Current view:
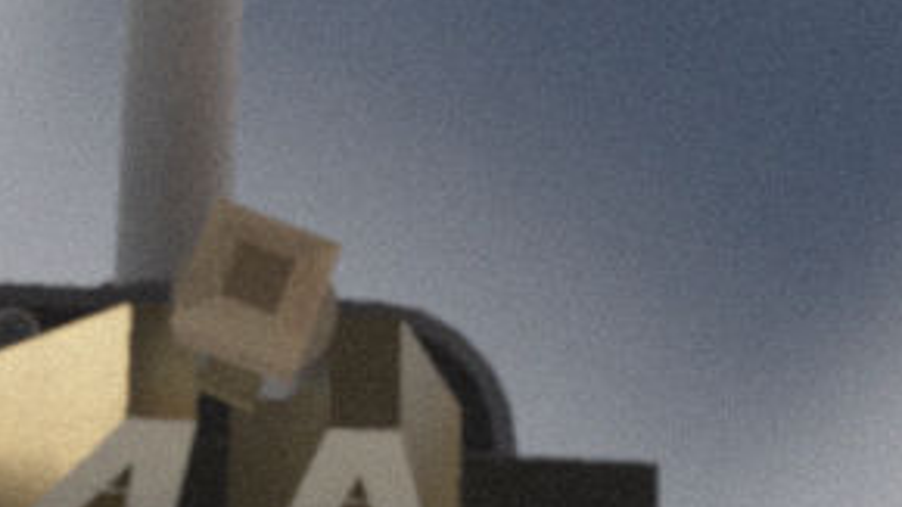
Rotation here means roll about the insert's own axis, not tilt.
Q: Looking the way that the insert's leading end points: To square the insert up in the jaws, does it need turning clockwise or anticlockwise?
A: clockwise
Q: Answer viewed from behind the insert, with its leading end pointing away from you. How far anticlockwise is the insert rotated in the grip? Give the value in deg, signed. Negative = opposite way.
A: +19
